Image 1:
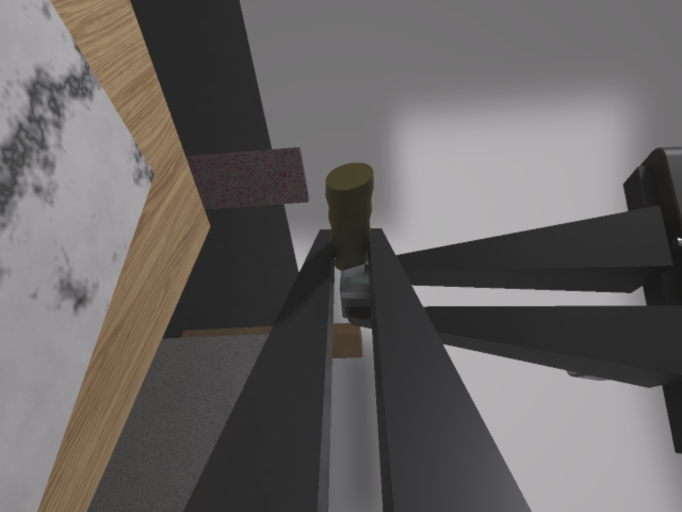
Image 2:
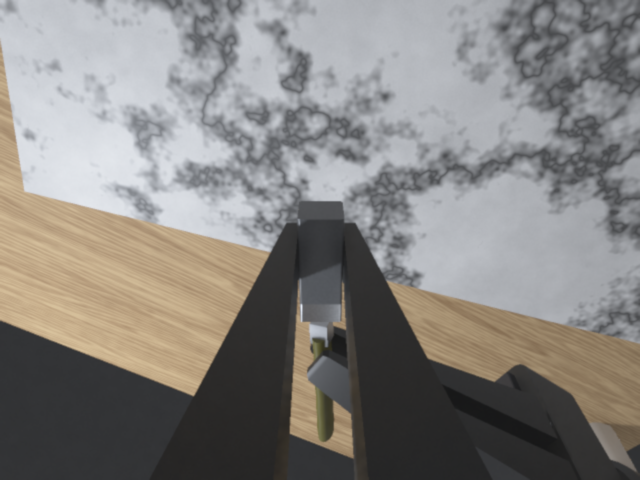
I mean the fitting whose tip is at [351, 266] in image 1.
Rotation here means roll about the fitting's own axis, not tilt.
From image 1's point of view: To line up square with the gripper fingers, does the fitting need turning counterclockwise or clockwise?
clockwise

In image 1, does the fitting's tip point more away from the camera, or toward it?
away

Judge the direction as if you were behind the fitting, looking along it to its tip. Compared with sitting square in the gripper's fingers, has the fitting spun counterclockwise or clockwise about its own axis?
counterclockwise

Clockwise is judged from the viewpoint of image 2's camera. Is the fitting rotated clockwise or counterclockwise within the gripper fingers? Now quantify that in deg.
17° clockwise

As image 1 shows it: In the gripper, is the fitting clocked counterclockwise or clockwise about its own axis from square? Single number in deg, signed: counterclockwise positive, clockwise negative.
17
